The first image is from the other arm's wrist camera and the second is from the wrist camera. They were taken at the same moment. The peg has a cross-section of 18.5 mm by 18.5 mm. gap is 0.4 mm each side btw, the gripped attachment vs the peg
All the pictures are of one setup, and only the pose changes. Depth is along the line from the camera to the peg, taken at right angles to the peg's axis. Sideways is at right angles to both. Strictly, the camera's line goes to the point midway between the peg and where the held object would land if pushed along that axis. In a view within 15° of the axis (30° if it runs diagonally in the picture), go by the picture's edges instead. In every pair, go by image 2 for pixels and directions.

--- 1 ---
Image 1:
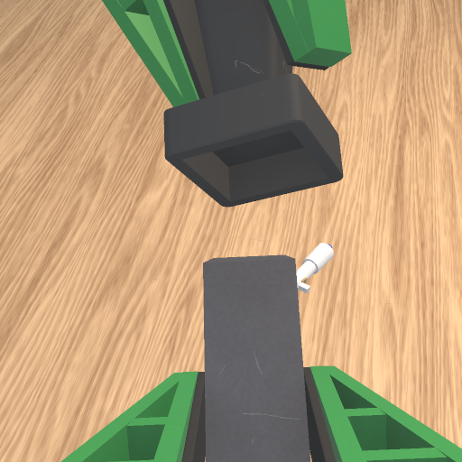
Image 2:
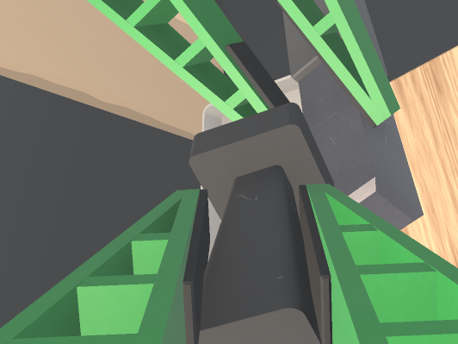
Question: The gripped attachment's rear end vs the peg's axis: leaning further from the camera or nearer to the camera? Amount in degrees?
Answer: 6.0° nearer

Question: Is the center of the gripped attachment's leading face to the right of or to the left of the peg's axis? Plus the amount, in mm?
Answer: 22.3 mm left

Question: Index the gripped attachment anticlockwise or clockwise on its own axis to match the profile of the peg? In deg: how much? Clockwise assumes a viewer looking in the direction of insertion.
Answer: 22.5° anticlockwise

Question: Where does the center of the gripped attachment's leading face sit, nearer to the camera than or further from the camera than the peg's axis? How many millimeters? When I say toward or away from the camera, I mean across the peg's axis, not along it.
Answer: 26.7 mm nearer

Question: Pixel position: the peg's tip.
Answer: (371, 222)

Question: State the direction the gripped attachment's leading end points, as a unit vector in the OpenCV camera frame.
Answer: [0.04, -0.50, 0.86]

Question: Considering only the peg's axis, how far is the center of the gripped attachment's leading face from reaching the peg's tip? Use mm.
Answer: 2.8 mm

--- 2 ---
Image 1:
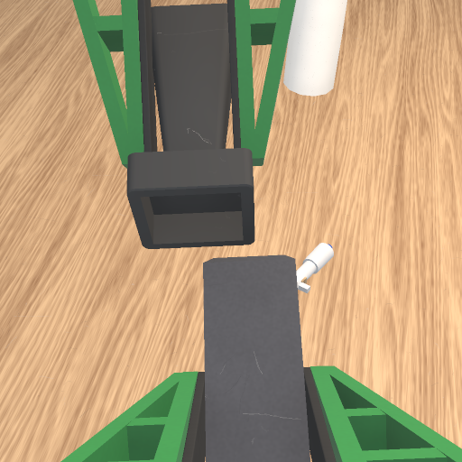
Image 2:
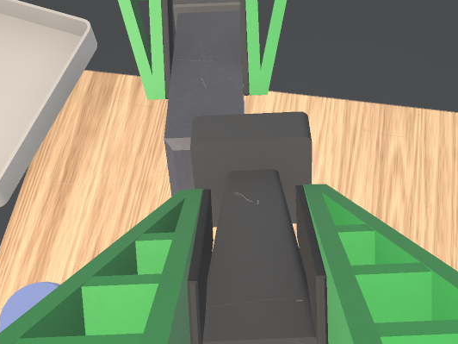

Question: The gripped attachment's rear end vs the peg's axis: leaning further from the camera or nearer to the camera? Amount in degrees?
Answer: 0.0°

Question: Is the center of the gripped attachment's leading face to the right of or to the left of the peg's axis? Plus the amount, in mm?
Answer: 10.2 mm right

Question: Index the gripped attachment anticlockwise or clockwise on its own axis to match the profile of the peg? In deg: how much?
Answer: 0.2° clockwise

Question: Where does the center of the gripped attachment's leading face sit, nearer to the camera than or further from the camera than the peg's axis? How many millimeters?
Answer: 11.1 mm nearer

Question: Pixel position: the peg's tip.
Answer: (206, 172)

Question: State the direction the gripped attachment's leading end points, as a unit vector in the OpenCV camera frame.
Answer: [-0.03, -0.58, 0.81]

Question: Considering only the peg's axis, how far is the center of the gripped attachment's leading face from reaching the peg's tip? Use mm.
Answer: 7.2 mm

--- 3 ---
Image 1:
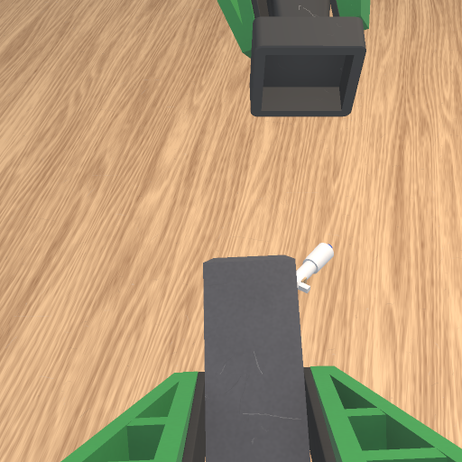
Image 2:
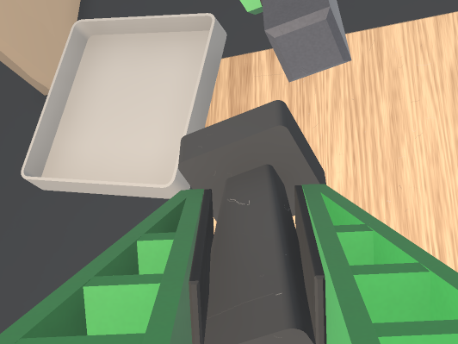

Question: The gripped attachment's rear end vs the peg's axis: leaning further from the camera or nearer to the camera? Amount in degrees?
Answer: 0.2° further

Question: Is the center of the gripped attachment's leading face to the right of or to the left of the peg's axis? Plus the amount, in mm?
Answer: 16.0 mm left

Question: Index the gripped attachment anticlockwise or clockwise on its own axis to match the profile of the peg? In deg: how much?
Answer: 3.1° clockwise

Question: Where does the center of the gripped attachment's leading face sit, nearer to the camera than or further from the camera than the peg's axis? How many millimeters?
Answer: 2.6 mm nearer

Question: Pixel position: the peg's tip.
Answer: (309, 49)

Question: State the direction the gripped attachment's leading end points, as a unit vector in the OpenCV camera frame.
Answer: [-0.02, -0.59, 0.81]

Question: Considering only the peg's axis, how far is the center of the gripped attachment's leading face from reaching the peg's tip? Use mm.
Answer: 43.8 mm

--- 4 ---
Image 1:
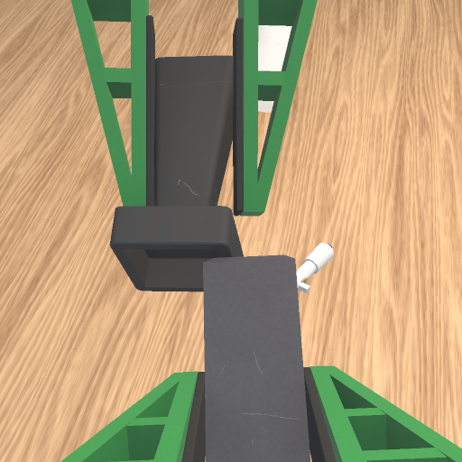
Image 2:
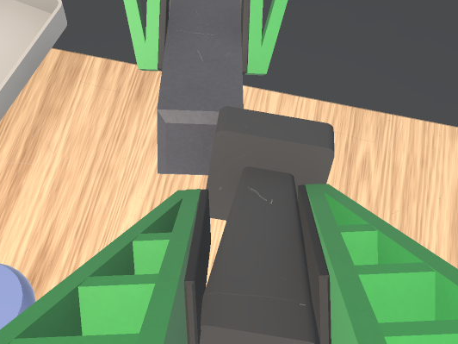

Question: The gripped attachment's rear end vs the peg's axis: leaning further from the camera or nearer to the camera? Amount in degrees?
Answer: 1.6° nearer

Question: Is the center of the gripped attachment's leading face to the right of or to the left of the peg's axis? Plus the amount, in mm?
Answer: 15.1 mm right

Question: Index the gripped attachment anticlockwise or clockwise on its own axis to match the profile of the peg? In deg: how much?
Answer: 5.1° anticlockwise

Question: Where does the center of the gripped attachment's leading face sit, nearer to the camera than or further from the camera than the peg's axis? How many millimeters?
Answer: 1.3 mm further

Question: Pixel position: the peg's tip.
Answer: (199, 150)

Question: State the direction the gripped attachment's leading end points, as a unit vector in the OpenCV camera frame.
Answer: [0.07, -0.56, 0.83]

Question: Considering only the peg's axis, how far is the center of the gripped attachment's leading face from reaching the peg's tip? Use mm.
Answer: 1.5 mm

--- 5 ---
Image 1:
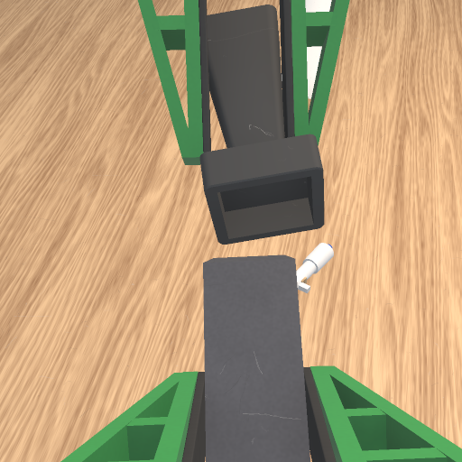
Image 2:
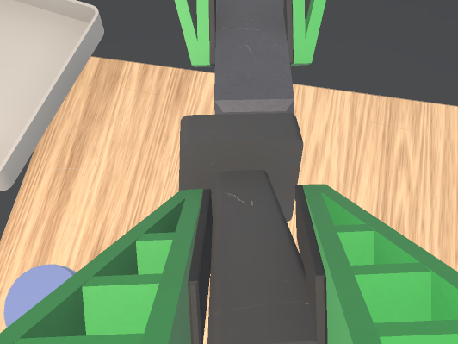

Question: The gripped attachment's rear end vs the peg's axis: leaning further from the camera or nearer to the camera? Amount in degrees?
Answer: 1.7° further

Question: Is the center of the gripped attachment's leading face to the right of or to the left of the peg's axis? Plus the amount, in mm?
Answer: 4.4 mm left

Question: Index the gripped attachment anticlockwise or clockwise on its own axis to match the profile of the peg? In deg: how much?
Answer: 4.4° anticlockwise

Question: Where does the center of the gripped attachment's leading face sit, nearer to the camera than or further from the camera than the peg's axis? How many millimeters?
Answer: 4.7 mm nearer

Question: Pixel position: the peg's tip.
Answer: (254, 136)

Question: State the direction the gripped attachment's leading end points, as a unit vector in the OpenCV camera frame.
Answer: [-0.13, -0.60, 0.79]

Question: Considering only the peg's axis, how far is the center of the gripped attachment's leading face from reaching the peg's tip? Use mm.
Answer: 12.4 mm

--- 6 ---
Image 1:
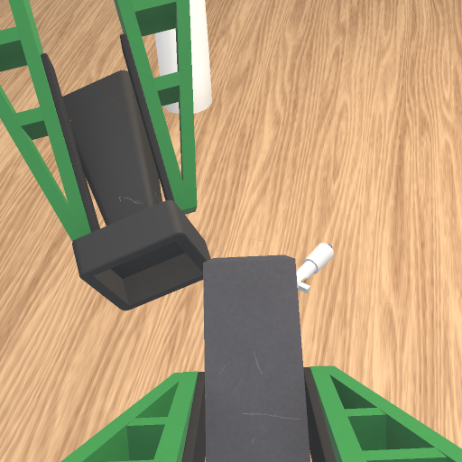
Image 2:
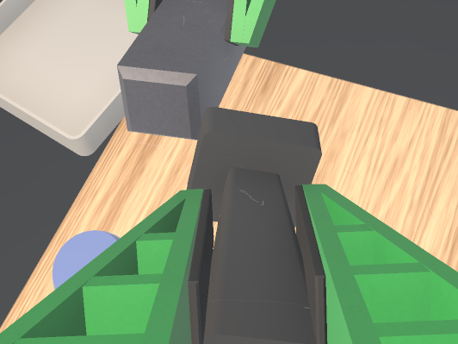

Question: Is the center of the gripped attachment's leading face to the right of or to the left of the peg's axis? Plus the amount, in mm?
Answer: 23.0 mm right

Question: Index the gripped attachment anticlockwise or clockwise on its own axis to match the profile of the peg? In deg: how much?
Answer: 14.5° anticlockwise

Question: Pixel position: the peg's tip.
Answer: (157, 109)

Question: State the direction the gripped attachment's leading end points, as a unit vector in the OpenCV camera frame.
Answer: [-0.03, -0.58, 0.81]

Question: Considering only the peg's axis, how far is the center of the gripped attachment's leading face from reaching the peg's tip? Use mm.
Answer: 3.7 mm
